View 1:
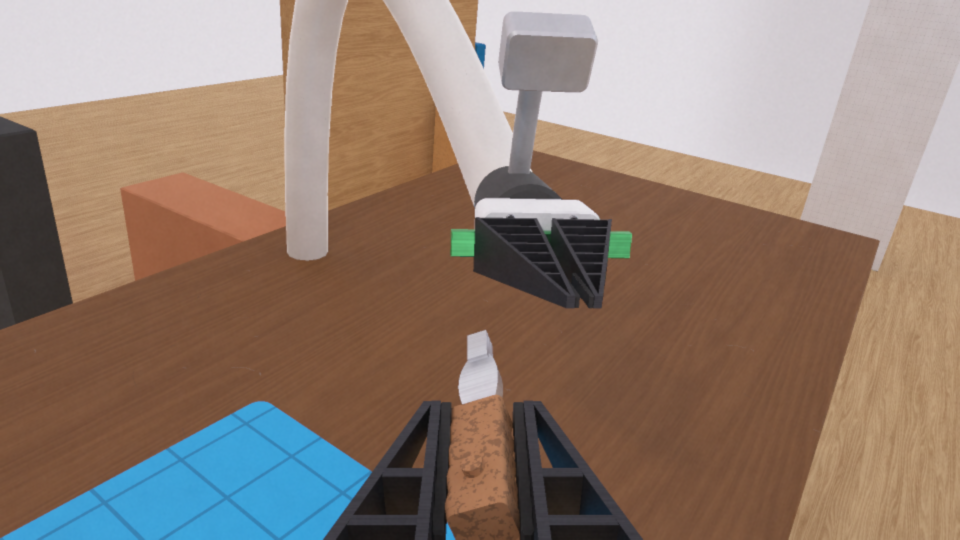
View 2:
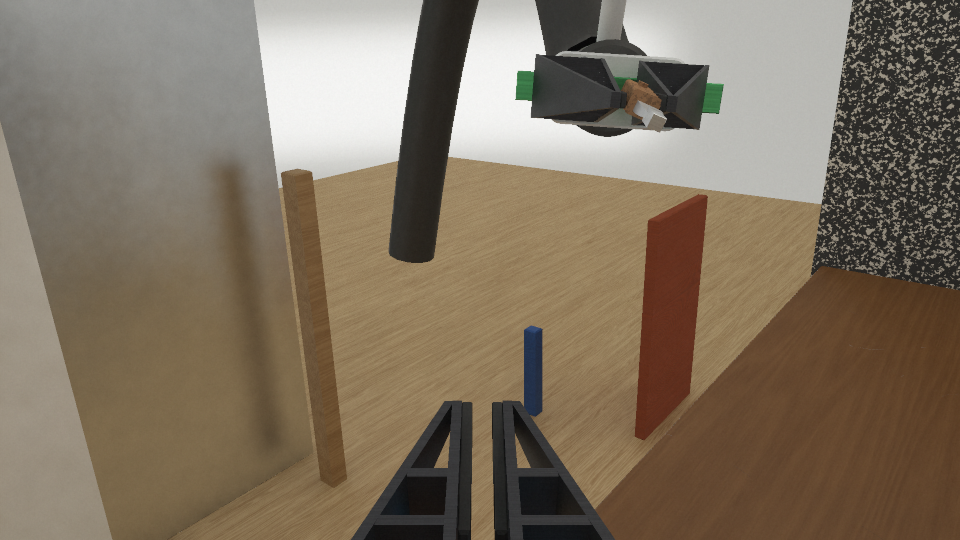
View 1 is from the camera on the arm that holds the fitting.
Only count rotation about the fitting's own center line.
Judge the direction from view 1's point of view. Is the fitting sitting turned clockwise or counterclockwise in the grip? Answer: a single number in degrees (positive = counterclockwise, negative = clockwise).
19
